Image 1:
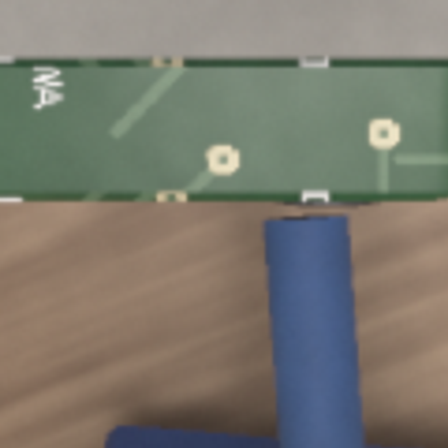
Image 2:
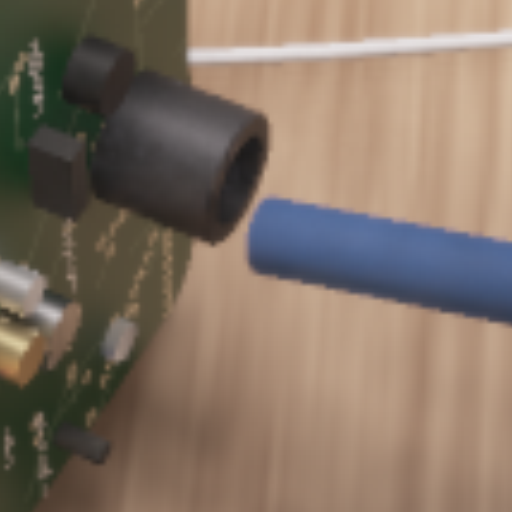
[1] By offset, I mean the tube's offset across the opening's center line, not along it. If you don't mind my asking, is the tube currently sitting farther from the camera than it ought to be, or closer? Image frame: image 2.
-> farther
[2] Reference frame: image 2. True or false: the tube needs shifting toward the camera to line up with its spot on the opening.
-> True
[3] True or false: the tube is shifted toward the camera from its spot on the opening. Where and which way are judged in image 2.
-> False
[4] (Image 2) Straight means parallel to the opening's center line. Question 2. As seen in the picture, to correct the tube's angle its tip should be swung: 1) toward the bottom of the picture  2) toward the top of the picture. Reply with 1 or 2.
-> 2
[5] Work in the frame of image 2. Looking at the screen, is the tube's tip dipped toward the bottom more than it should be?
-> Yes
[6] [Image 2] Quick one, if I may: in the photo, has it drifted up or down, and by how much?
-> Down, 4.6 mm
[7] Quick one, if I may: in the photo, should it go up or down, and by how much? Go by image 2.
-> Up, 4.6 mm
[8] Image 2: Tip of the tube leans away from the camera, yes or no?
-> Yes
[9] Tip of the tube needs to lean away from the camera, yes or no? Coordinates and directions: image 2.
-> No
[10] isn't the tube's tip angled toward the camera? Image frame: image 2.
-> no
